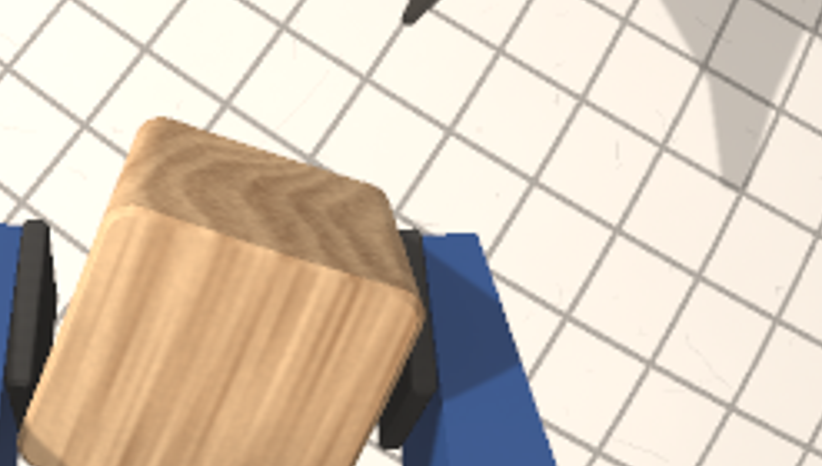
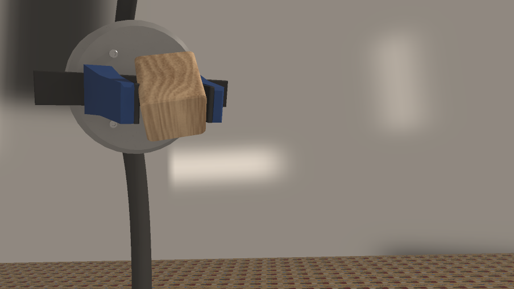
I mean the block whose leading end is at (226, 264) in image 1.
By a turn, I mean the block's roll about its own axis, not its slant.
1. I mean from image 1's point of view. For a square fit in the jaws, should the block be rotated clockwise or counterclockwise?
counterclockwise

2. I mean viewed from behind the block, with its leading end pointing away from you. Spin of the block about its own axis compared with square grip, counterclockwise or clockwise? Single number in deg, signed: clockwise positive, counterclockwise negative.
17

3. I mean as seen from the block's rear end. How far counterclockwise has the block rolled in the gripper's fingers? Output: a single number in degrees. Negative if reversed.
-17
